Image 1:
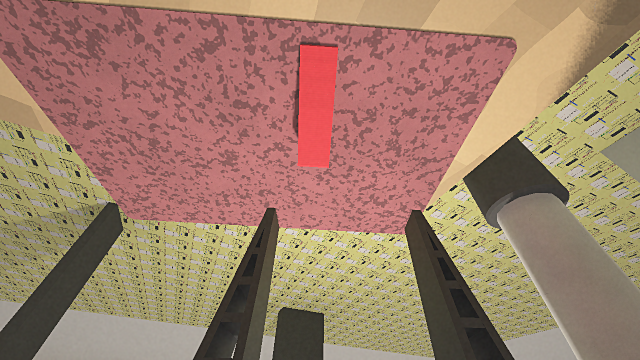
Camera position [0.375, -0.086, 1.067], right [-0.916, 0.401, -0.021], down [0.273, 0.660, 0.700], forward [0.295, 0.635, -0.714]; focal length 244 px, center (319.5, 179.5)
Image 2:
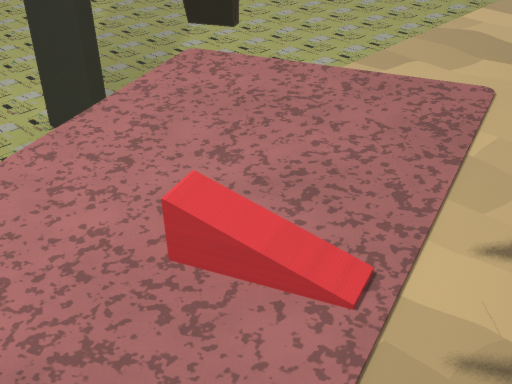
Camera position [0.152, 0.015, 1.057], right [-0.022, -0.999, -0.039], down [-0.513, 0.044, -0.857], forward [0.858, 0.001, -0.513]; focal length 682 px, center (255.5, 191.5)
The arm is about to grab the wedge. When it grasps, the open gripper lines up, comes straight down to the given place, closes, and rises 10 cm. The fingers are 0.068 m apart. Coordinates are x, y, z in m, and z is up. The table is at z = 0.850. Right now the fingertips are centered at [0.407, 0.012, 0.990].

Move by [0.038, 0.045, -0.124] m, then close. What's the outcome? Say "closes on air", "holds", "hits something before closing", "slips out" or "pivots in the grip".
holds

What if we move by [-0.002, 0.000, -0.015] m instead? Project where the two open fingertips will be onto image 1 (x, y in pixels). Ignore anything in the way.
[284, 195] and [405, 197]

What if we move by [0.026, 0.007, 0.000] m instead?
[244, 235] and [363, 237]

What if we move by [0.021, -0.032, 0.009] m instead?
[195, 204] and [350, 207]

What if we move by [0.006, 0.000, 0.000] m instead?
[267, 220] and [396, 222]

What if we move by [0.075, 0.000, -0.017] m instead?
[183, 223] and [286, 224]

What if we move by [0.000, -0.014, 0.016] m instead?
[255, 230] and [411, 232]
